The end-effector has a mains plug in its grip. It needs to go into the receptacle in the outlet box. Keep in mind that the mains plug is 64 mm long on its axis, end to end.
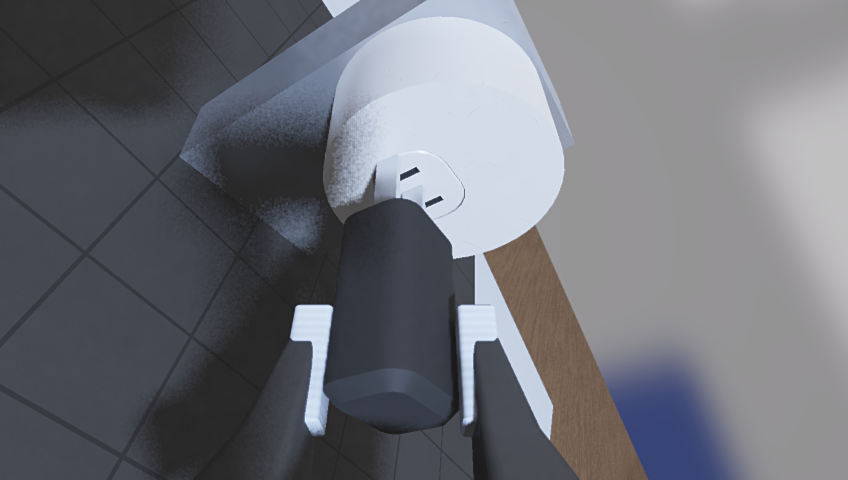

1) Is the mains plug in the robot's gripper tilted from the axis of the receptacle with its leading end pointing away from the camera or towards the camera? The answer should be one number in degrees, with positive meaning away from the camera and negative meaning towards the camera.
-0.8
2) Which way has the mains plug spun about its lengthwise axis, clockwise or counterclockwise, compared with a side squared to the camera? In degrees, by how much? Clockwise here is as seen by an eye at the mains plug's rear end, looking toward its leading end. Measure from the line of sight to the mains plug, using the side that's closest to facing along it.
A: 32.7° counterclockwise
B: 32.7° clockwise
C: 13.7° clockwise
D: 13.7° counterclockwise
A
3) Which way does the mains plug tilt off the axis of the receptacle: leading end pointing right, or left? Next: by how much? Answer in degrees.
Right, 1.3°
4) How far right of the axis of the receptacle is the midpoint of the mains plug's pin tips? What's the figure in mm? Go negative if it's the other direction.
-4.9
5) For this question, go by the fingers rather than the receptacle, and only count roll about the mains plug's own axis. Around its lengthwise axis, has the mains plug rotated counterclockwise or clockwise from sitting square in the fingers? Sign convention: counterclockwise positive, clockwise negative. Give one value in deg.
+29.8
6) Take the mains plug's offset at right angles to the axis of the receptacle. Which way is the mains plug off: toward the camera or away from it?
Toward the camera, 5.3 mm.
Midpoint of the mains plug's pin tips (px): (401, 175)
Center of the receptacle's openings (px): (419, 188)
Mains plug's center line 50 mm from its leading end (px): (396, 347)
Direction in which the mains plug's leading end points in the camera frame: [0.00, -0.77, 0.64]
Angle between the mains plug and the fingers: 0.0°
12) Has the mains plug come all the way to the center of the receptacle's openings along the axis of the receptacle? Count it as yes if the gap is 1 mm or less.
Yes
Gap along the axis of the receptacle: 0.2 mm
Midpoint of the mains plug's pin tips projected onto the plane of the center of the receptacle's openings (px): (401, 174)
